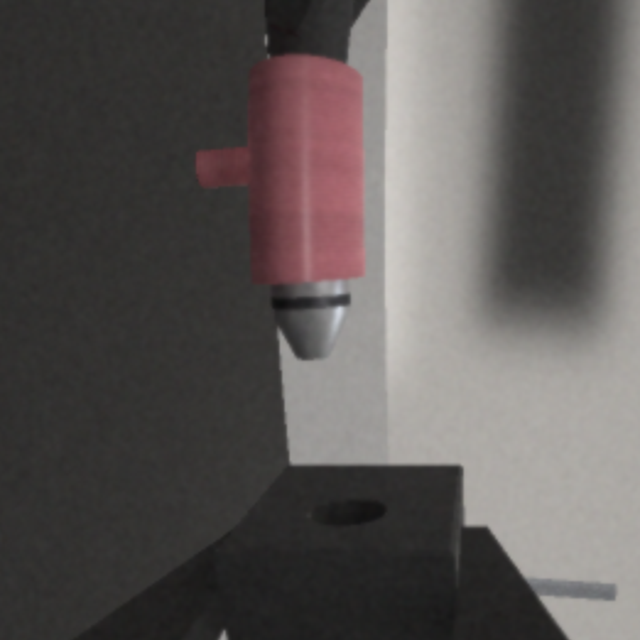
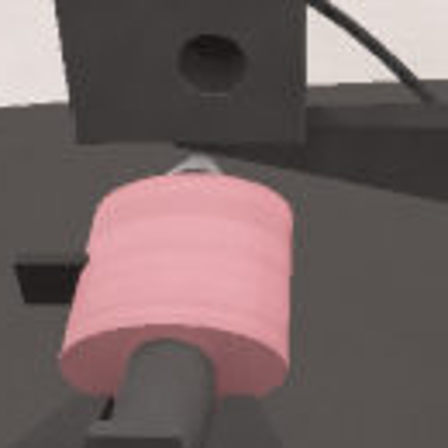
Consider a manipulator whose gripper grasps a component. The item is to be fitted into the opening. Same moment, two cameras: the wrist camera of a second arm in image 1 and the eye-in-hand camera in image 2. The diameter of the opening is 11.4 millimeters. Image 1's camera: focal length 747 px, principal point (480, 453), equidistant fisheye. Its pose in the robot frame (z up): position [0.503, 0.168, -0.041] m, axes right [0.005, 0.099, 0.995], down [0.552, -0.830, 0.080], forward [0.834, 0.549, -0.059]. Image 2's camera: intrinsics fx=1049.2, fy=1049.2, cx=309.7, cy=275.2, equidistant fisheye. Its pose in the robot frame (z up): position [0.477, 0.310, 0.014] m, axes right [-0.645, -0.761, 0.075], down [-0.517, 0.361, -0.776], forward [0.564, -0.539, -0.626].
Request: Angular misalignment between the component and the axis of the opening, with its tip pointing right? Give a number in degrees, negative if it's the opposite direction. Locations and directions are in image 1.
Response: 0

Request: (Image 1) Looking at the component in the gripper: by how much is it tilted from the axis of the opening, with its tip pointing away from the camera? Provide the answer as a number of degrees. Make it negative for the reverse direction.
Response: 0

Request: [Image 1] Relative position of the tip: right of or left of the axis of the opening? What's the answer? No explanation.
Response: left

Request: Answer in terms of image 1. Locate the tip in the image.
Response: (313, 357)

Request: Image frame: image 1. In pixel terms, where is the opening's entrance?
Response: (347, 511)

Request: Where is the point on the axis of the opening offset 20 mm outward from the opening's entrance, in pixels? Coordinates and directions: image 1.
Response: (340, 378)

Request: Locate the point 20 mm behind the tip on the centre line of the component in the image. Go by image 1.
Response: (308, 216)

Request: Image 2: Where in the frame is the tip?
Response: (200, 169)

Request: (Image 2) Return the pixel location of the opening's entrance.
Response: (212, 65)

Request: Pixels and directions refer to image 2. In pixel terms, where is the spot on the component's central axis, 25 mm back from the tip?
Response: (183, 284)

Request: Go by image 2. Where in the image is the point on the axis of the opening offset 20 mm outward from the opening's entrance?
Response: (200, 135)

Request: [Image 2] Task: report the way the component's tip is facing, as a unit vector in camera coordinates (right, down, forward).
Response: [0.01, -0.68, 0.74]

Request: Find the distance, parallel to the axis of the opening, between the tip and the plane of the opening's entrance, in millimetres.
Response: 23.1 mm

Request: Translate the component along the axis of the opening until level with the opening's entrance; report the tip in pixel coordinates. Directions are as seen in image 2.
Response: (213, 85)

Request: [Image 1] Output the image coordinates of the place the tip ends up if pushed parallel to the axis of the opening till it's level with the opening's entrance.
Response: (322, 511)

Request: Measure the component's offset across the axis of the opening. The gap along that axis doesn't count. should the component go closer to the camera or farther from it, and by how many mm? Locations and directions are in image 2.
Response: closer to the camera, 3.8 mm

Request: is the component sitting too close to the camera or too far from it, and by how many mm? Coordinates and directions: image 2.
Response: too far from the camera, 3.8 mm
